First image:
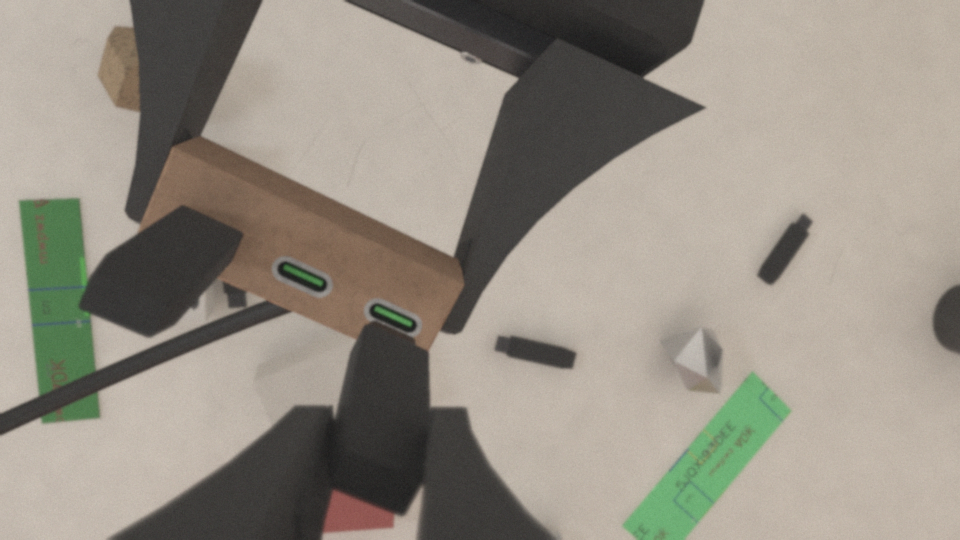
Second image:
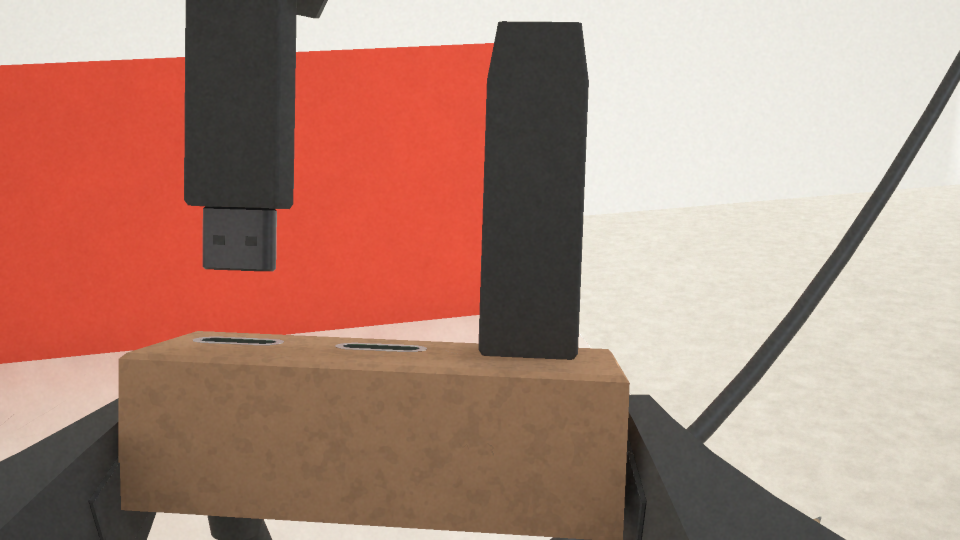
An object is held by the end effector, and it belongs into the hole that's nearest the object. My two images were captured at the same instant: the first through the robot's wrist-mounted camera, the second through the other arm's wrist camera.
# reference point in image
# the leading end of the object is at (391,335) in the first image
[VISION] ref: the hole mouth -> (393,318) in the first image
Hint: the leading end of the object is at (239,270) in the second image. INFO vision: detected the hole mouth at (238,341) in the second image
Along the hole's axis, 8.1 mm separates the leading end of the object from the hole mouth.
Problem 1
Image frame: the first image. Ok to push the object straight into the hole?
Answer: Yes. It's lined up and straight, so slide it straight in.

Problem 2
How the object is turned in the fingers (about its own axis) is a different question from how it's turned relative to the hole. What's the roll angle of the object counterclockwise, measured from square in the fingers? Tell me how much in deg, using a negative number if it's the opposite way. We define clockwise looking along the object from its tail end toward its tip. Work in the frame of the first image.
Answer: -27
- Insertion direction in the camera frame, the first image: [-0.08, -0.28, 0.96]
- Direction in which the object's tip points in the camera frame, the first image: [-0.08, -0.28, 0.96]
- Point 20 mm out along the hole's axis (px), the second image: (240,162)
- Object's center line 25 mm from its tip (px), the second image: (241,43)
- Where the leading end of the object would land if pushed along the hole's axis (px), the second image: (238,341)
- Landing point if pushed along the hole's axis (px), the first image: (393,317)
